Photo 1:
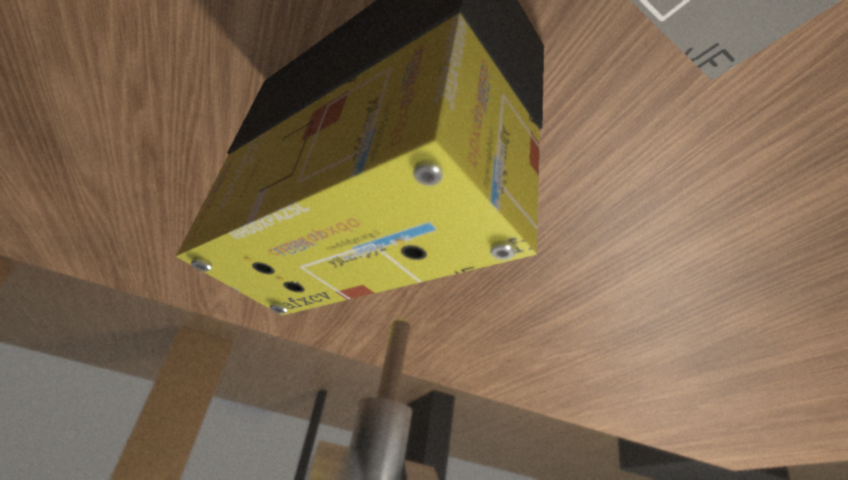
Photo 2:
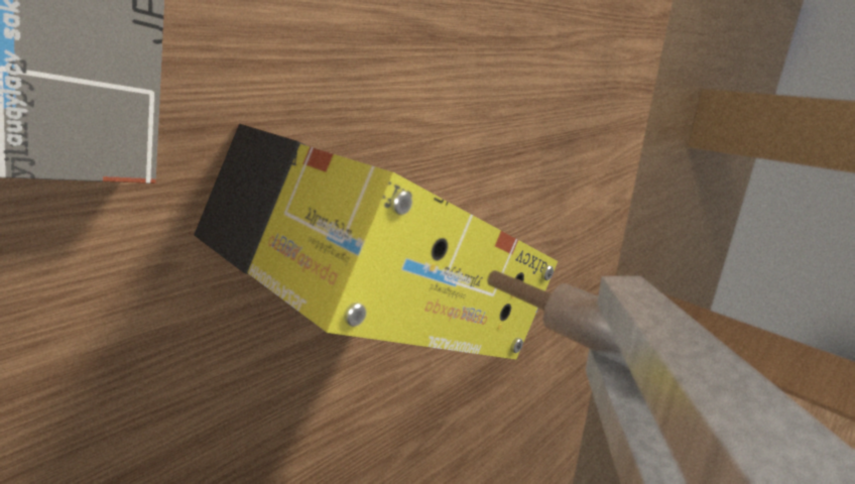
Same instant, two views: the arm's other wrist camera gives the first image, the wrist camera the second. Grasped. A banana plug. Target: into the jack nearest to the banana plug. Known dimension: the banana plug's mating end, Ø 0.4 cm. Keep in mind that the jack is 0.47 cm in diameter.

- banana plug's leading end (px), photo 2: (490, 277)
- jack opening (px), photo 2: (439, 249)
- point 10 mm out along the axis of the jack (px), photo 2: (467, 261)
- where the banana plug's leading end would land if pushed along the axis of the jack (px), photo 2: (434, 252)
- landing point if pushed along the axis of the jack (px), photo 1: (415, 248)
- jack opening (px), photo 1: (413, 252)
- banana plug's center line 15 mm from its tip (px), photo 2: (545, 300)
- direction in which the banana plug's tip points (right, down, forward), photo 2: [-0.69, -0.30, 0.66]
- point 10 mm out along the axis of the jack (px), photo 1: (406, 289)
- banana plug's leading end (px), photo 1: (401, 321)
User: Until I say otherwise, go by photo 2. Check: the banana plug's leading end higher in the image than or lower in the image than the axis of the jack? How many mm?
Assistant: 1.3 mm lower
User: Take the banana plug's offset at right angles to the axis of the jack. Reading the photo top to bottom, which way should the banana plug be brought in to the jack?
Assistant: Toward the top
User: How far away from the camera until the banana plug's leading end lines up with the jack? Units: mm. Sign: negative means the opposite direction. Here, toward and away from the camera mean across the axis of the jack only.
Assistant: 1.6
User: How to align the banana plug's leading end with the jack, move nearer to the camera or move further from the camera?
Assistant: further
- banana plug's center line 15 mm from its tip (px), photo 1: (388, 390)
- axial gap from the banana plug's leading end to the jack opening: 19.0 mm
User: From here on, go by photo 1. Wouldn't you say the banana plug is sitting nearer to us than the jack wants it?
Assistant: Yes
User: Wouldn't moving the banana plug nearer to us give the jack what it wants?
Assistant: No
